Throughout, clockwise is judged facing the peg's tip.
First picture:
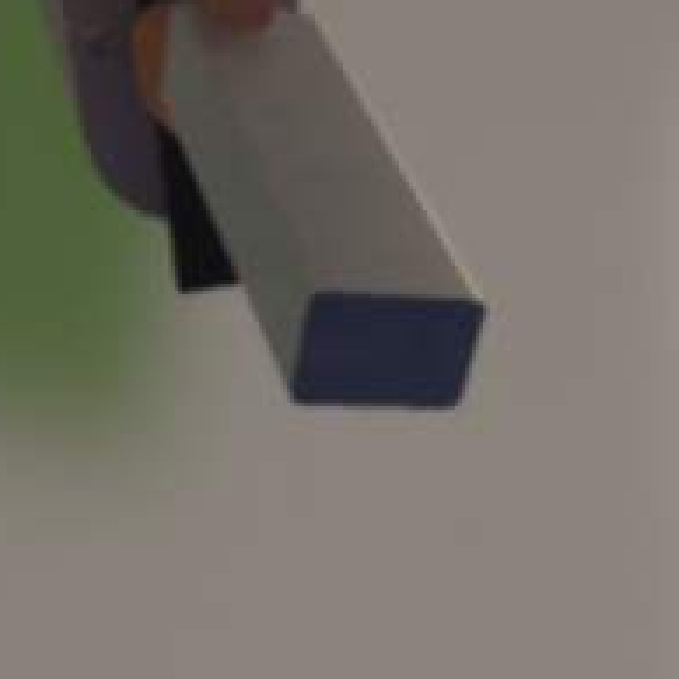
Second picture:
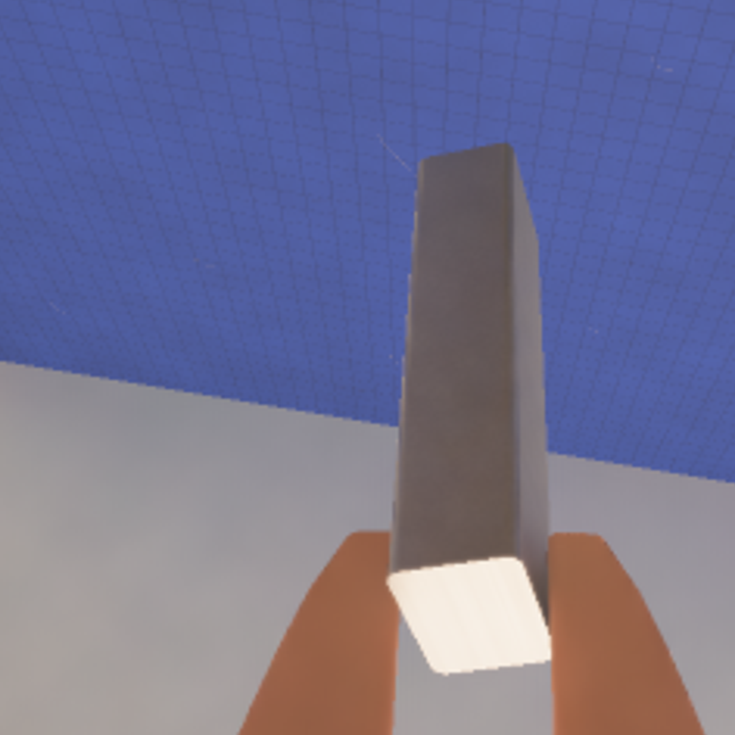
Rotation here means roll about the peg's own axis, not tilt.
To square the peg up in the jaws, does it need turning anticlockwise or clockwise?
Anticlockwise
